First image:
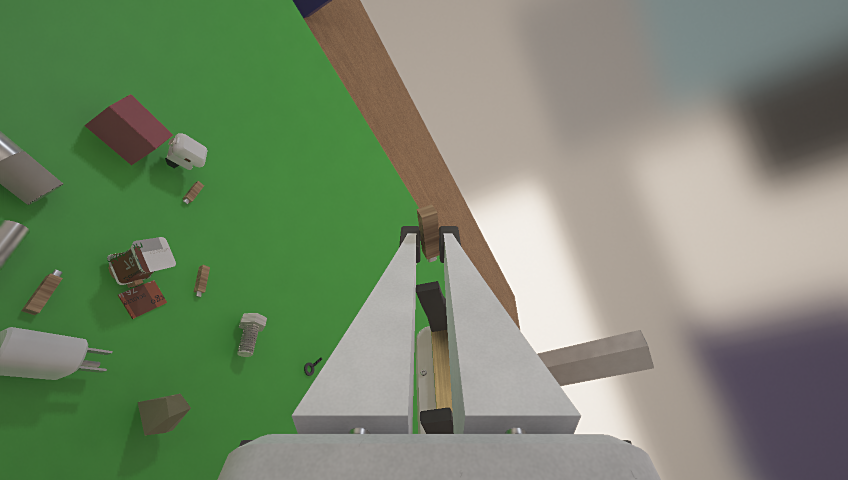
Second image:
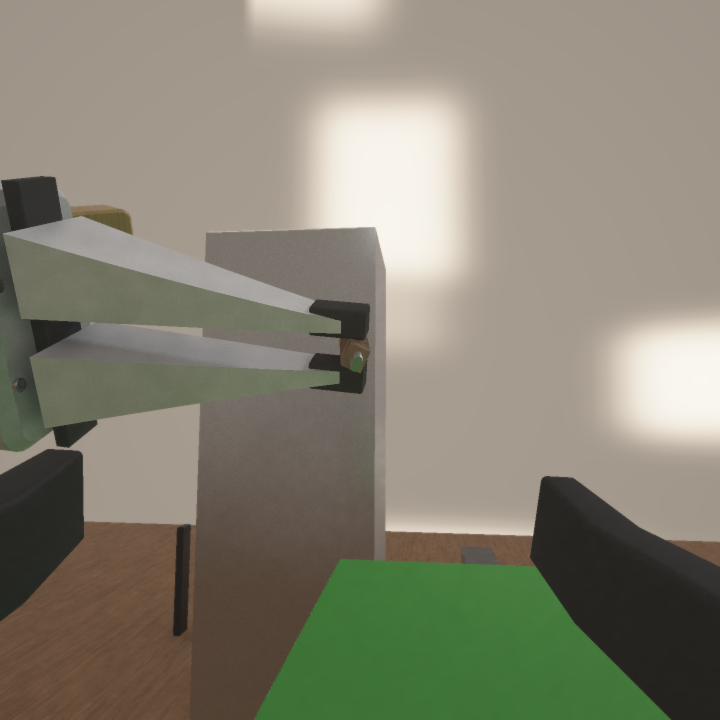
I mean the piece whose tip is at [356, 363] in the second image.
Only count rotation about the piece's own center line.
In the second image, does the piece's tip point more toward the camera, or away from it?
toward
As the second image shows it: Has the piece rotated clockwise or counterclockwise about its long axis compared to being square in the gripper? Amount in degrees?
clockwise, 22°
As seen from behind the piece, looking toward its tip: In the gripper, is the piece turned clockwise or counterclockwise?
counterclockwise
